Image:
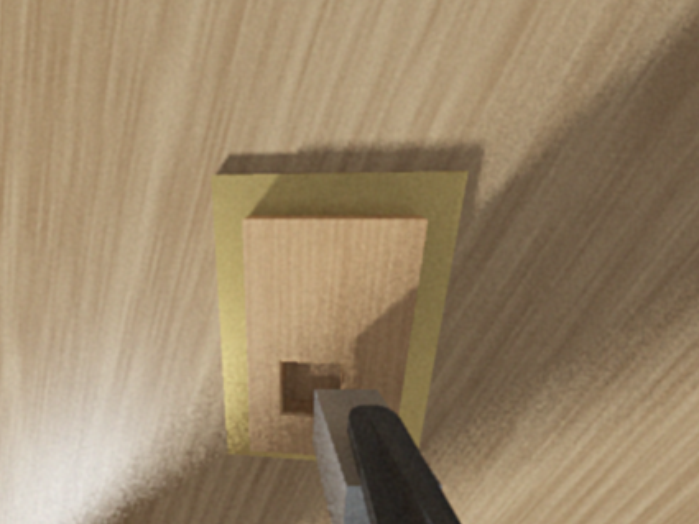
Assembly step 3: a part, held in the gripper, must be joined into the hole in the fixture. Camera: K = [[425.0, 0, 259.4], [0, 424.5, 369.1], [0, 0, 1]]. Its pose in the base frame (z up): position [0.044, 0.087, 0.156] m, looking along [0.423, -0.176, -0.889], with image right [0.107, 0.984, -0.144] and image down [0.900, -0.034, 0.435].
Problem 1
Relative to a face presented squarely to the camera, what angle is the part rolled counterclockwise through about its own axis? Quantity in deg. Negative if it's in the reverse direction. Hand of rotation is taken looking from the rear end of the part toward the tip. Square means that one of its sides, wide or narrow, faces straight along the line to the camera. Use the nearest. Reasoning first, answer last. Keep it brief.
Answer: Across its tip, its midline runs from (313, 417) to (374, 416)
Square to the camera, that would run from (315, 428) to (372, 405)
So it's rolled about 24° clockwise
=> -24
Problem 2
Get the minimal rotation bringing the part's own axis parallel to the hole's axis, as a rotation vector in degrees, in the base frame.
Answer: [9, 5, 0]
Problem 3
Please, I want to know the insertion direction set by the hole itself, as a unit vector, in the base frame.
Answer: [0.00, 0.00, -1.00]
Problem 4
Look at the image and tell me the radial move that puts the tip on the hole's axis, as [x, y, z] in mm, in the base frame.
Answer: [-3.9, -11.2, 0.0]
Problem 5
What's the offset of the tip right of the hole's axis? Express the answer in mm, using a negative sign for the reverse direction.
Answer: 11.4
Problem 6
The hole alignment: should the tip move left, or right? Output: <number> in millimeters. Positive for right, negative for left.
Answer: -11.4
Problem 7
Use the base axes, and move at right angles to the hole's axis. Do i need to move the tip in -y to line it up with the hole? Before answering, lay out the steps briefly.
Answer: Move right ≈ -11.4 mm, along [0.05, 1.00, 0.00]
Move away from the camera ≈ -3.4 mm, along [1.00, -0.05, 0.00]
y: -11.4 × 1.0 + -3.4 × -0.05 = -11.2 mm
=> yes
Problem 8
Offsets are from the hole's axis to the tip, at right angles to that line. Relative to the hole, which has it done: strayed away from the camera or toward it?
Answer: away
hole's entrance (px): (311, 390)
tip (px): (343, 417)
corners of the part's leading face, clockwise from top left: (315, 389), (376, 389), (371, 443), (312, 443)
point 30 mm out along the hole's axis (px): (307, 437)
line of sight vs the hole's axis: 29°
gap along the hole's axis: 12.6 mm
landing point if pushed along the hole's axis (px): (342, 398)
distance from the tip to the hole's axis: 11.9 mm
